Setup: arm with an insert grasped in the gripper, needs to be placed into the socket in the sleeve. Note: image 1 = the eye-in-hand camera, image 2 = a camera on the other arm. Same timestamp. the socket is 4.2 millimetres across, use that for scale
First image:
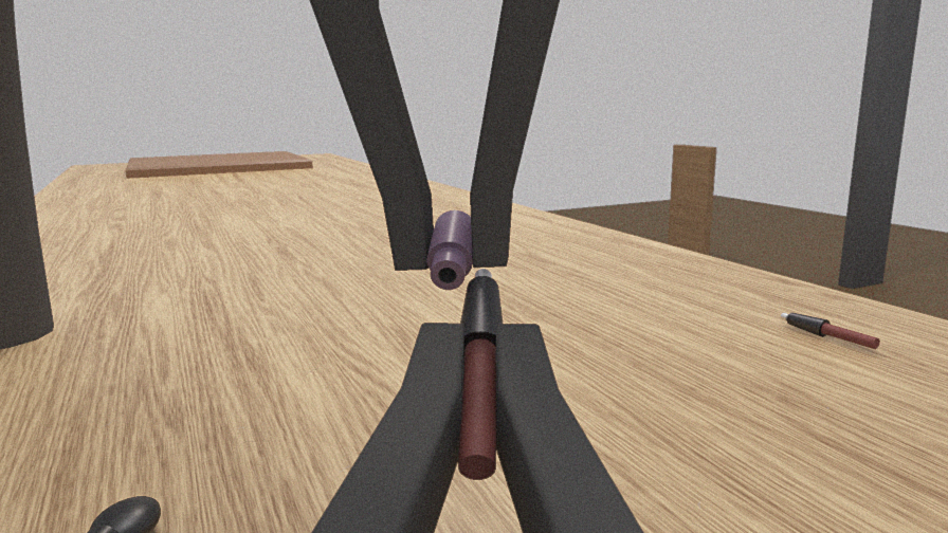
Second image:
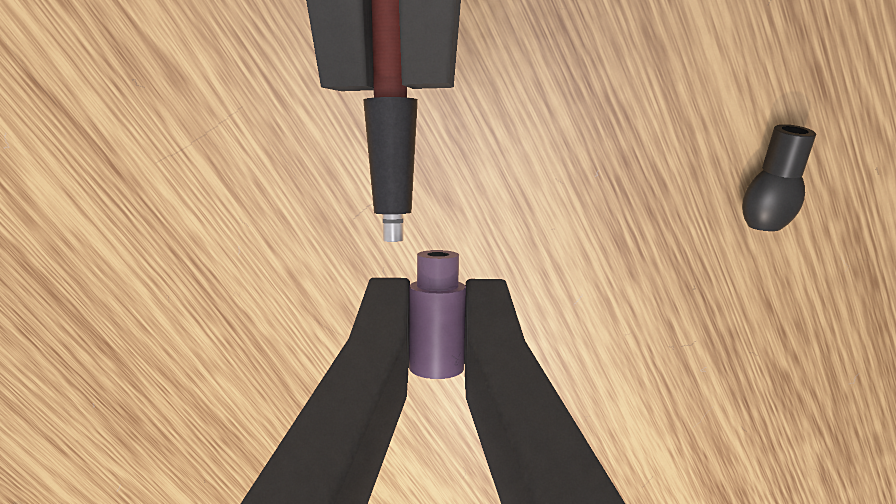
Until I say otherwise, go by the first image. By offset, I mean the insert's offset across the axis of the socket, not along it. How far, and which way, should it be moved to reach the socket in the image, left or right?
8.3 mm left
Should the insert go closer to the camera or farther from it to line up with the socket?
Farther
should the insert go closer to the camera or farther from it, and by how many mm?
farther from the camera, 3.1 mm
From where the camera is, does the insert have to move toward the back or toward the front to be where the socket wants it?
back
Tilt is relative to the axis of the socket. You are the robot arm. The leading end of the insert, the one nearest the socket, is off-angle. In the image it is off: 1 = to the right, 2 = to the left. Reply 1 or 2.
2
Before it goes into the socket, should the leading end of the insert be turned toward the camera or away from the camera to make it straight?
away
